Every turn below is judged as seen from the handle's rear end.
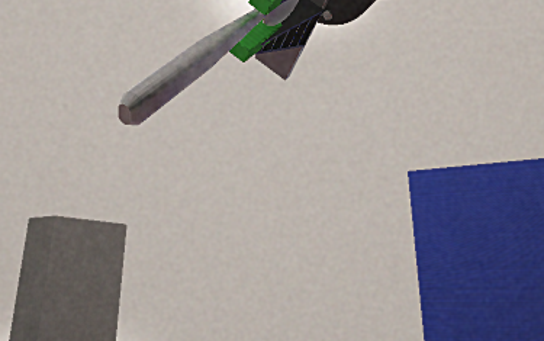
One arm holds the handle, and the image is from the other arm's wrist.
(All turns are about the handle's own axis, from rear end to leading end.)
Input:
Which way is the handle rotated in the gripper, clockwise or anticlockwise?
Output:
clockwise

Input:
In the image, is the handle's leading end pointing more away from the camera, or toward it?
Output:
toward
